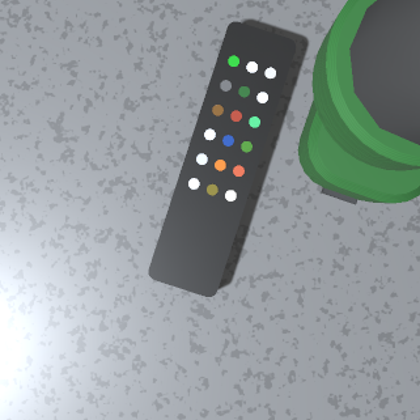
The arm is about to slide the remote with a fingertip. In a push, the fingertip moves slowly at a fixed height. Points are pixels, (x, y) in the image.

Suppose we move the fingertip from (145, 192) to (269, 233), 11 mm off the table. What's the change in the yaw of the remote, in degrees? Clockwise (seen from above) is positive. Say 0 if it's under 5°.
-44
